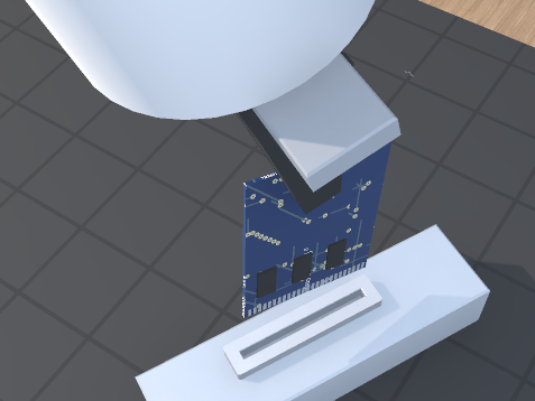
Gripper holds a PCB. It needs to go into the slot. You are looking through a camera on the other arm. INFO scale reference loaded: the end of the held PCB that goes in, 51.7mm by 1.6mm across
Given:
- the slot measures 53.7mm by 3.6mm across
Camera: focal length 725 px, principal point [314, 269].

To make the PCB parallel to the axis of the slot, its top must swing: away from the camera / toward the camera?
toward
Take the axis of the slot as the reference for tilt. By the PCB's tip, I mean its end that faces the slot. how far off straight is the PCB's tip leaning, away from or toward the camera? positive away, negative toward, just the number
-9°
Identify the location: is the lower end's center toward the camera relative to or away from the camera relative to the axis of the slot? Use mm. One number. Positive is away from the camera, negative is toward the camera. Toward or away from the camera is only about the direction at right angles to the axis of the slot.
5.3
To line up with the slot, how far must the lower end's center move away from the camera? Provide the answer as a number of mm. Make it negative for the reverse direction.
-5.3
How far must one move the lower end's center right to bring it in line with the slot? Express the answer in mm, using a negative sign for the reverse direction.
-1.2
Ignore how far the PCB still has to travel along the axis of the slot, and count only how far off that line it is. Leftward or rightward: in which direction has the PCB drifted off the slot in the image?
Rightward
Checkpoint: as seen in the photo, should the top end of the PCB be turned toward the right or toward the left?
left
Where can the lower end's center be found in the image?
[306, 290]
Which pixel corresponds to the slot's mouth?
[304, 322]
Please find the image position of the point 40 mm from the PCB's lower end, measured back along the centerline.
[314, 215]
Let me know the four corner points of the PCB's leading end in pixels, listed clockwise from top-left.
[244, 314], [361, 265], [364, 268], [246, 317]
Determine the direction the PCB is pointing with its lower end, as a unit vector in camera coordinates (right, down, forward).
[-0.08, 0.63, 0.77]
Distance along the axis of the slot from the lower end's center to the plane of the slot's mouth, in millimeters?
15.8 mm
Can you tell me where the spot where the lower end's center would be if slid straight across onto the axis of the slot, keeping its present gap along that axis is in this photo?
[303, 303]
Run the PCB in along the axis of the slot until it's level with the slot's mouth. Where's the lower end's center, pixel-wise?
[306, 310]
